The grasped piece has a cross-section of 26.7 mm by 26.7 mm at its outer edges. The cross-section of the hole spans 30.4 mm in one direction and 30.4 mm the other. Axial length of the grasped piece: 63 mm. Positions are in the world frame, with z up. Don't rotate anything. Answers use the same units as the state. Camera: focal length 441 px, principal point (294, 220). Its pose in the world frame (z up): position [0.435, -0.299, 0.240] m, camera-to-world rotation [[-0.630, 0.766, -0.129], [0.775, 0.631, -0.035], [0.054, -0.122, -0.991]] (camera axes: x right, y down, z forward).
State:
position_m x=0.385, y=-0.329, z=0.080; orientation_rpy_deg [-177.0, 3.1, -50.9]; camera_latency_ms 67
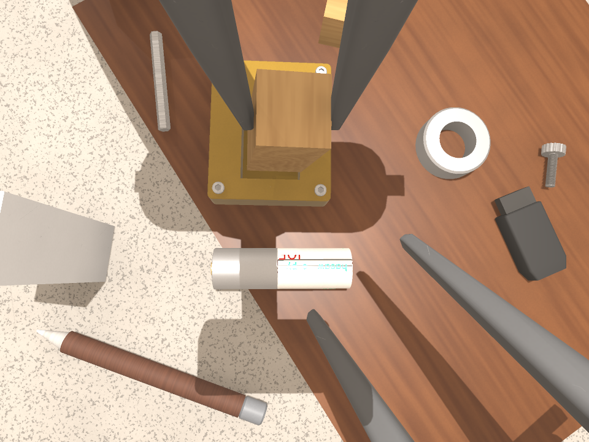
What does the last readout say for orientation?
[-177.0, 3.1, -50.9]

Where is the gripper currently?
x=0.385, y=-0.329, z=0.080
